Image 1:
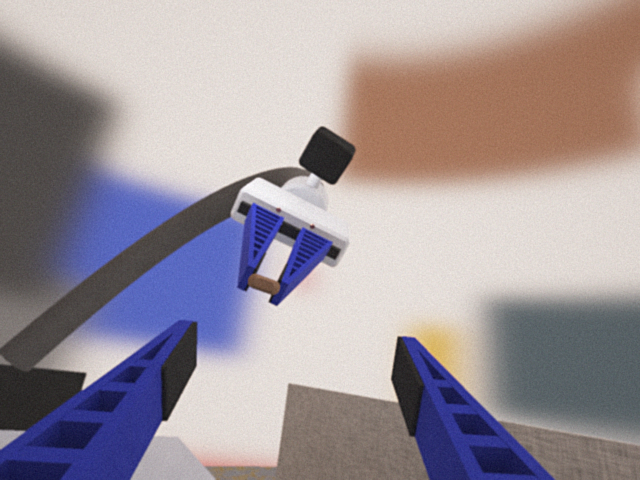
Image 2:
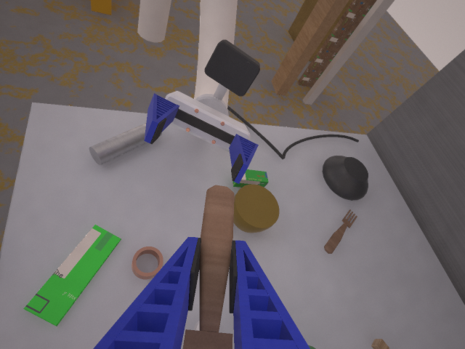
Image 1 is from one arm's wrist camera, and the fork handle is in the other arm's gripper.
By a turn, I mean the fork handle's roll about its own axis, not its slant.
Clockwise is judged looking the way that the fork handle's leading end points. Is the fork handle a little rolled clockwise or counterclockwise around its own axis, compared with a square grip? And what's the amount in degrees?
5.7 deg clockwise
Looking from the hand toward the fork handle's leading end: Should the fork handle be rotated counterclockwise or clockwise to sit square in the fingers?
Counterclockwise
